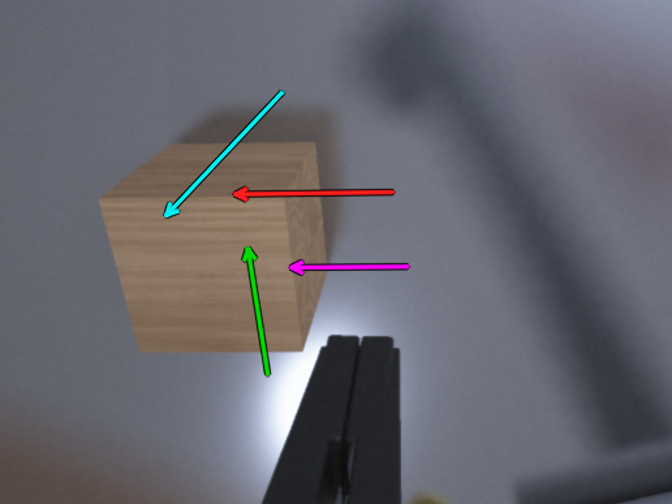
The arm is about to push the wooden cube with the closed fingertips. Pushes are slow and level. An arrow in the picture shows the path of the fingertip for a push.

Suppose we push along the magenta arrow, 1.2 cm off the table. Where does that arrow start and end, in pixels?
From [407, 266] to [291, 267]

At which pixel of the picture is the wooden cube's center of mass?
[232, 241]

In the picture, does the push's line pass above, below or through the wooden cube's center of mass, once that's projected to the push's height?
Below it

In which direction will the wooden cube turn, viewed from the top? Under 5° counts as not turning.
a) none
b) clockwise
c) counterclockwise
b
